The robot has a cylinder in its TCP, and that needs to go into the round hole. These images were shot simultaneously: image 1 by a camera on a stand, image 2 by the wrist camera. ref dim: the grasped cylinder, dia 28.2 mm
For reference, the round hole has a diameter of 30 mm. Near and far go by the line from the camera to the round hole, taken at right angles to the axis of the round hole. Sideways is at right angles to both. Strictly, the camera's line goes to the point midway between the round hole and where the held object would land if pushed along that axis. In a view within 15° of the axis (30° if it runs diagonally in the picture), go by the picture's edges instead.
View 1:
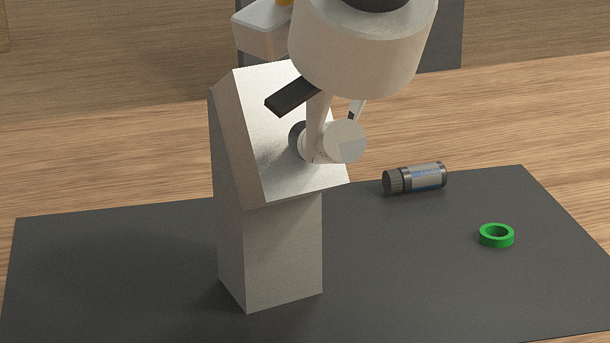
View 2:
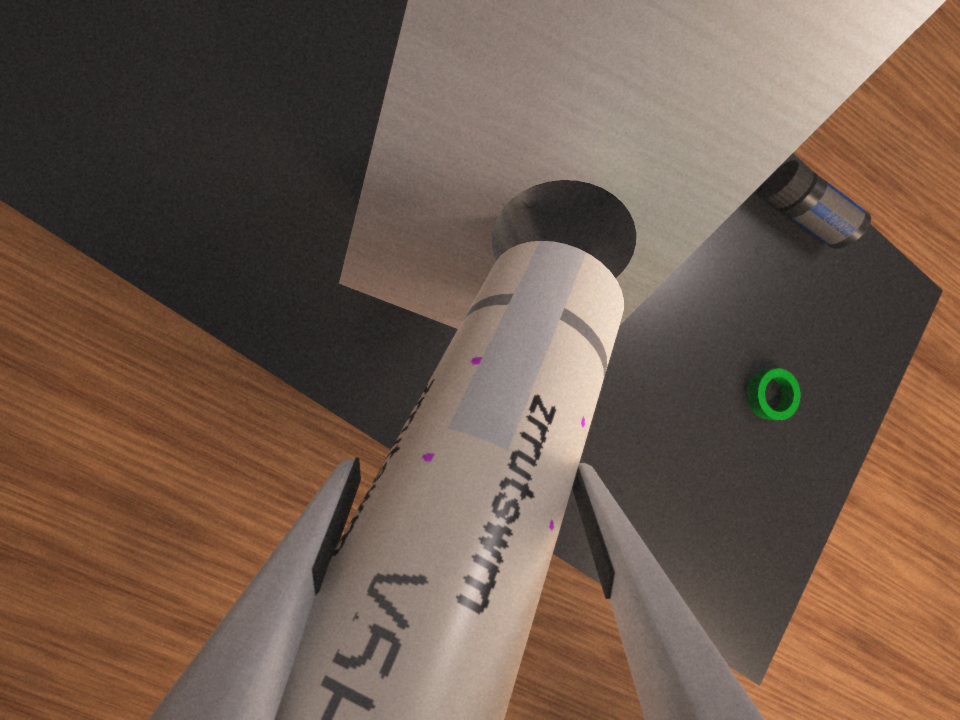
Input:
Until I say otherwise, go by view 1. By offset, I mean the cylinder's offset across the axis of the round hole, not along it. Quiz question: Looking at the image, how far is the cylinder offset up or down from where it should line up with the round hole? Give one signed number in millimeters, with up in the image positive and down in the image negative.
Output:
-5.3 mm

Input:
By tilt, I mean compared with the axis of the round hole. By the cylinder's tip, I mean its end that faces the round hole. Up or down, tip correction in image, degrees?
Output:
Down 3.9°

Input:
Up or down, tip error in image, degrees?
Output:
Up 3.9°

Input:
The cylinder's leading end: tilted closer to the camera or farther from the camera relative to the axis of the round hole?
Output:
farther

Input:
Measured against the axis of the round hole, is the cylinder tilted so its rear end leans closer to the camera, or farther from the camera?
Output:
closer
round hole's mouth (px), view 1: (307, 140)
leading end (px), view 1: (316, 144)
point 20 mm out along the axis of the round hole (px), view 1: (317, 135)
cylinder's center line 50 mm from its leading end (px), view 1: (332, 142)
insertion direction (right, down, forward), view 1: [-0.36, 0.16, 0.92]
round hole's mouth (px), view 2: (562, 244)
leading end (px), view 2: (554, 297)
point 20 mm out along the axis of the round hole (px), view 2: (558, 311)
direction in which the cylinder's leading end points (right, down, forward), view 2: [0.37, -0.74, 0.57]
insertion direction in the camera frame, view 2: [0.14, -0.76, 0.63]
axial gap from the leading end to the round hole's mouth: 1.07 cm
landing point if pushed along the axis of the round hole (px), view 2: (556, 264)
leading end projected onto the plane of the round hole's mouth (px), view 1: (311, 147)

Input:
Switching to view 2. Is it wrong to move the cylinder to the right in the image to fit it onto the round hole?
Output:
No

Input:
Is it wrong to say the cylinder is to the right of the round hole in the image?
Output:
Yes
